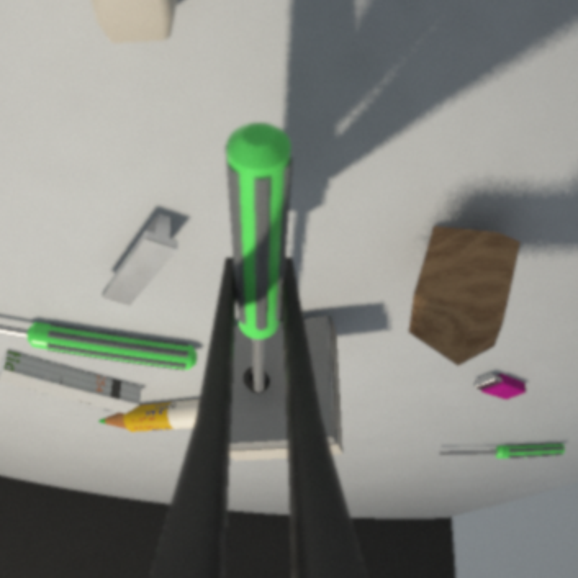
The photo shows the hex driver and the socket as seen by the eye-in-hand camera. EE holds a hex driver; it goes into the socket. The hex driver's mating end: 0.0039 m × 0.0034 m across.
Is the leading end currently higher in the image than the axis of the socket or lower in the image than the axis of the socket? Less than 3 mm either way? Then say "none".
Lower

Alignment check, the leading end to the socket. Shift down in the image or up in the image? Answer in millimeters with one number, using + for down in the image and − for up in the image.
-5.5

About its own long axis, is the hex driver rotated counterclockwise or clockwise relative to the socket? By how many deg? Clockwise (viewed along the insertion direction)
Hard to tell from this view: probably between 30° clockwise and 11° counterclockwise. A closer look or another angle would help.

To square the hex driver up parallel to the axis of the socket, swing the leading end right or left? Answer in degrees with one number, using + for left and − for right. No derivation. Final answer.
-15
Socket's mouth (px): (254, 377)
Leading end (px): (258, 388)
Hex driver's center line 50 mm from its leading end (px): (258, 335)
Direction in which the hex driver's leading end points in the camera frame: [0.02, 0.55, 0.83]
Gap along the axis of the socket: 2.2 mm
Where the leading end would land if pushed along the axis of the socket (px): (260, 389)
